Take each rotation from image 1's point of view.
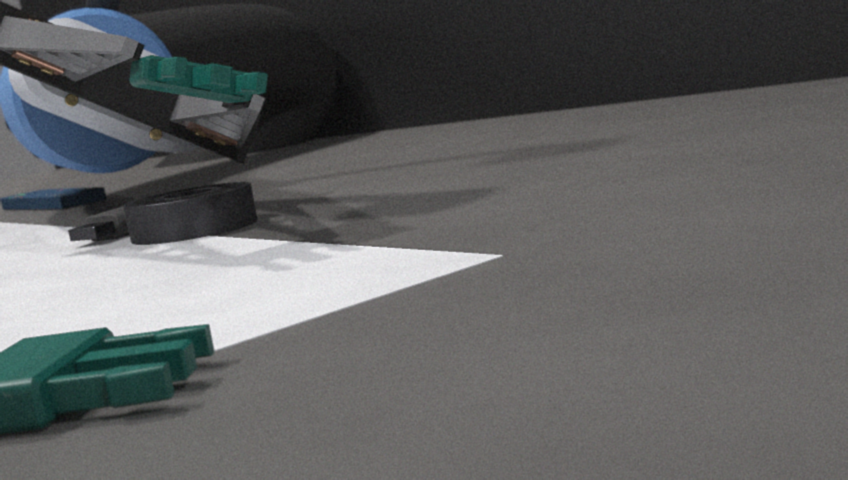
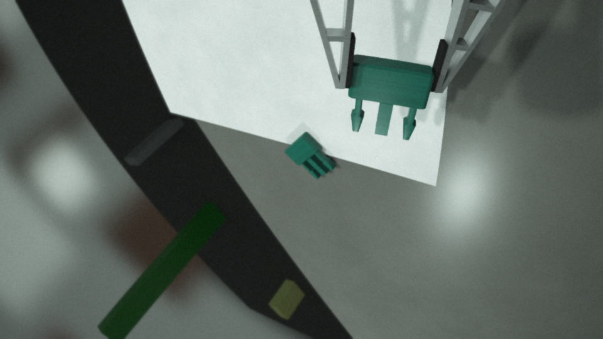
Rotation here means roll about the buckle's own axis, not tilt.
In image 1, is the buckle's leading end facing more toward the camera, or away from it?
Toward
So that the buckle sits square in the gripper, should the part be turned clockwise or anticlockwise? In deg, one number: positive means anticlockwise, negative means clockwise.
-14
